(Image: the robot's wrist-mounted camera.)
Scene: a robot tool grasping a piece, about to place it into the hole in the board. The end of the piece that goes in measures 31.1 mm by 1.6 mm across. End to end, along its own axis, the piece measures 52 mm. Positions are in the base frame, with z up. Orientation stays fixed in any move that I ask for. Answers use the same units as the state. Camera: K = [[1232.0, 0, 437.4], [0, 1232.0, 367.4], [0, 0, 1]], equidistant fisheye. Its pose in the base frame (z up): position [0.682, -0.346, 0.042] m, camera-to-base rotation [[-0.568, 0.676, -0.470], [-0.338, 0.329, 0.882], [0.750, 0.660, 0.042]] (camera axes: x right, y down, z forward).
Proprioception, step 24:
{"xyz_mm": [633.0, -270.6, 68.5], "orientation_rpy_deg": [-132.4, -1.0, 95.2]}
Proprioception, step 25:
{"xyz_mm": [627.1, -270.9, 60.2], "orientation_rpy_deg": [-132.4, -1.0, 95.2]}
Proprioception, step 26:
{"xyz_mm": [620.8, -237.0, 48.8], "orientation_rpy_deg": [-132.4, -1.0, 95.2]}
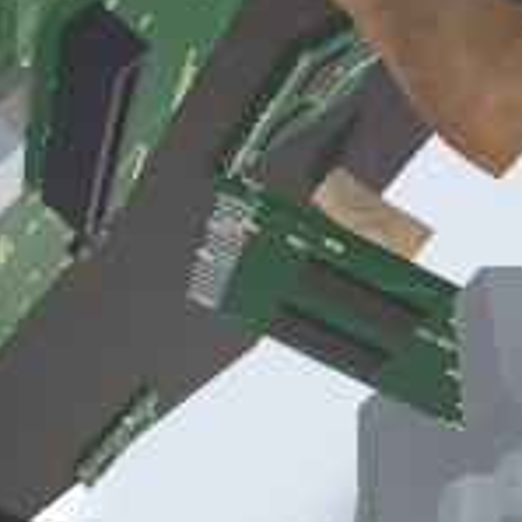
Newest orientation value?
[-132.4, -1.0, 95.2]
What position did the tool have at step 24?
[633.0, -270.6, 68.5]
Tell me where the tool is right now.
[620.8, -237.0, 48.8]
